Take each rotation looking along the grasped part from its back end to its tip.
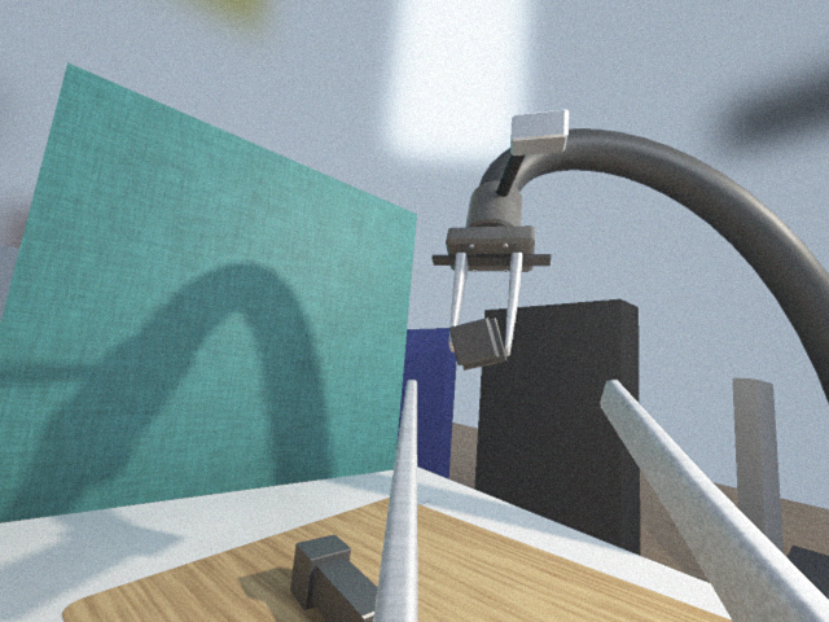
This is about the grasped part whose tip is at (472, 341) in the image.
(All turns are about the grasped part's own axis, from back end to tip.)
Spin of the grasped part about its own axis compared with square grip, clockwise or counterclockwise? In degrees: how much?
Clockwise, 17°
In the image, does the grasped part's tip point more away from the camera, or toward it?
Toward
